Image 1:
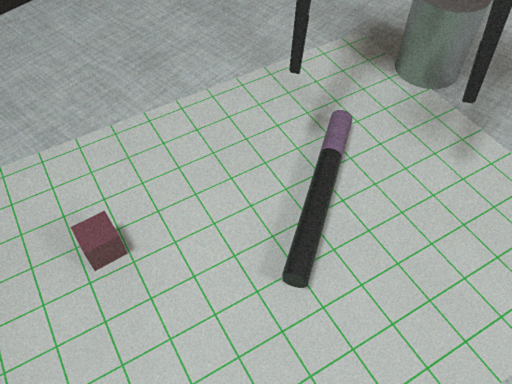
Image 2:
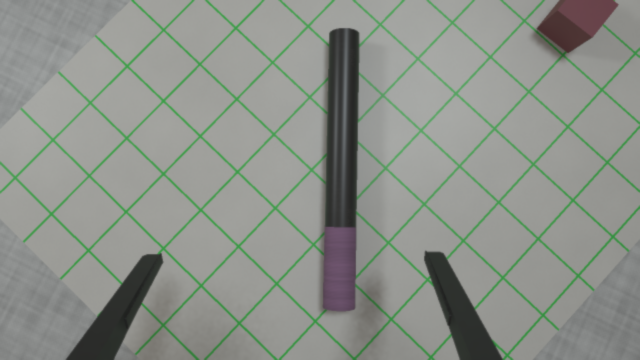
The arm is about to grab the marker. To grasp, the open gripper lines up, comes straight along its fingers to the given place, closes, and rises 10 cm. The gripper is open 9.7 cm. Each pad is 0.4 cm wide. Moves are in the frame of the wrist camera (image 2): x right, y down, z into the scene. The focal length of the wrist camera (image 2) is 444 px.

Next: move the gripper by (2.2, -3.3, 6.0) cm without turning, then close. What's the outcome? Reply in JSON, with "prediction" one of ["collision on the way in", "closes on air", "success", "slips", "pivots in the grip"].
{"prediction": "success"}

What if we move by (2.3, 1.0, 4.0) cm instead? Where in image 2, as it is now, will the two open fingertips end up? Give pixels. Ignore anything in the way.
(244, 264) and (454, 262)

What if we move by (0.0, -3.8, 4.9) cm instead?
(198, 161) and (400, 159)

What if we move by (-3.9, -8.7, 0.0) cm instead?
(58, 23) and (319, 21)

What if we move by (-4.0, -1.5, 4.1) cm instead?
(108, 208) and (317, 206)

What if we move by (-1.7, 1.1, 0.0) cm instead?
(115, 286) and (377, 284)
